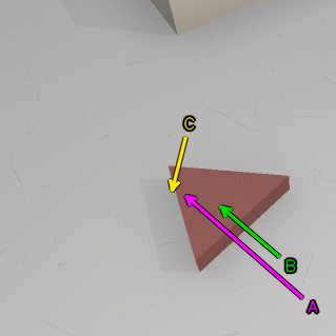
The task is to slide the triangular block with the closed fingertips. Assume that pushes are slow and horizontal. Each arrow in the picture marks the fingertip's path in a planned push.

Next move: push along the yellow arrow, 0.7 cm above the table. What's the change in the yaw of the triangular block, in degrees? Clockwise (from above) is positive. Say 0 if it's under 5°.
-27

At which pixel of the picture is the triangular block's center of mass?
(219, 205)

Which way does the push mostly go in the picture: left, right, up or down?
down

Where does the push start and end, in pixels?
From (185, 137) to (172, 189)
